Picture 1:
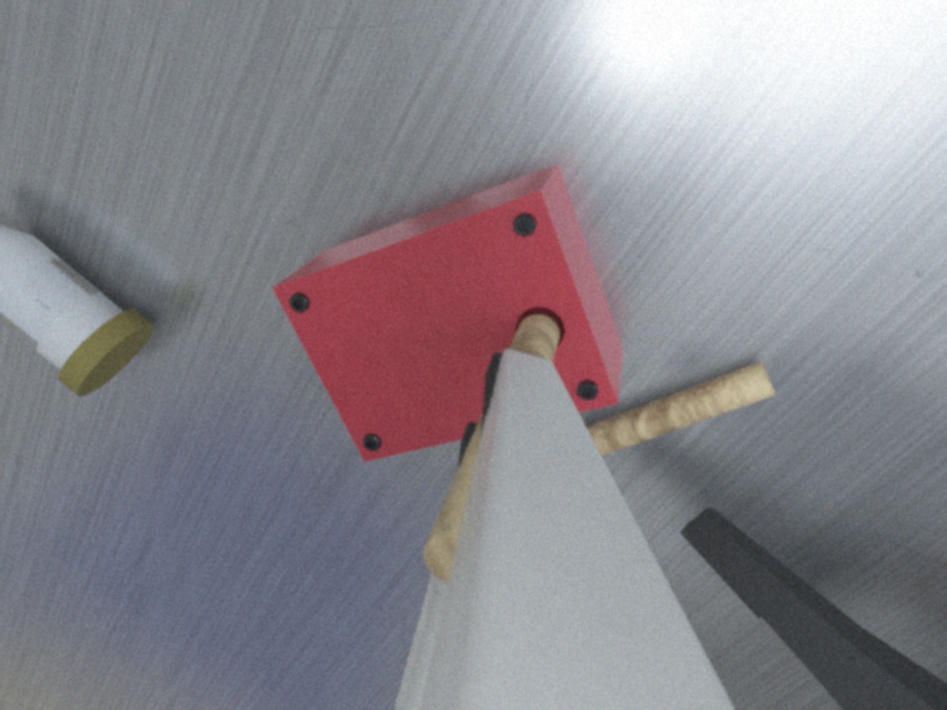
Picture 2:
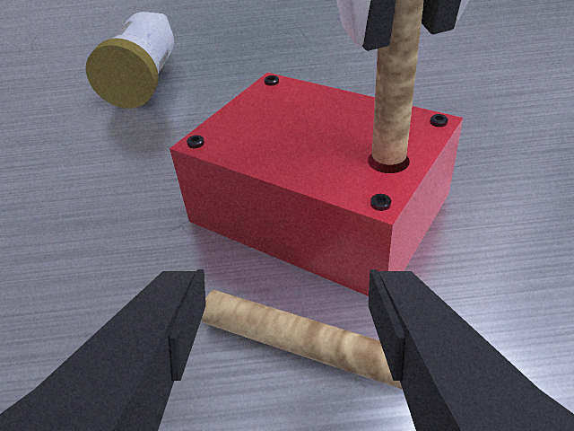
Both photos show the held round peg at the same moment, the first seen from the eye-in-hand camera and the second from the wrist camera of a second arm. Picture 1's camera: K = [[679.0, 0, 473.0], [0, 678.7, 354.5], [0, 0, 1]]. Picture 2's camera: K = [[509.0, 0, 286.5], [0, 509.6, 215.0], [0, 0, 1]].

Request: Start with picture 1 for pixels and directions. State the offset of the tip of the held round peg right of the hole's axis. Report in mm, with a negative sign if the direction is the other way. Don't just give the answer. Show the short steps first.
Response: Leading end at (538, 333), hole at (540, 329)
Gap along the axis ≈ 2.1 mm
Pushed straight in, it lands at (540, 329)
Its miss has a component of 0.0 px right
Scale that way ≈ 4.47 px/mm
Offset = 0.0 / 4.47 = 0.0 mm
Answer: 0.0
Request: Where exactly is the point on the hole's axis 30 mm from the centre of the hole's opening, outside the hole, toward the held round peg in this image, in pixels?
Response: (516, 395)
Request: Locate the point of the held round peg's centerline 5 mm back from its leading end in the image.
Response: (535, 343)
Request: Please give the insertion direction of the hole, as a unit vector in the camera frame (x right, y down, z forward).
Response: [0.23, -0.44, 0.87]
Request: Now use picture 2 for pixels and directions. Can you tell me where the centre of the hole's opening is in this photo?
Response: (388, 160)
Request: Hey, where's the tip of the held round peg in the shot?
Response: (389, 154)
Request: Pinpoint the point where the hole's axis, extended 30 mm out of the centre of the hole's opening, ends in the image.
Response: (397, 54)
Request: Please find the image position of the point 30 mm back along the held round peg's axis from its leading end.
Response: (398, 46)
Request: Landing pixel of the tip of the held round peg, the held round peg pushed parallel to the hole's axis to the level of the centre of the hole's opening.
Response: (388, 160)
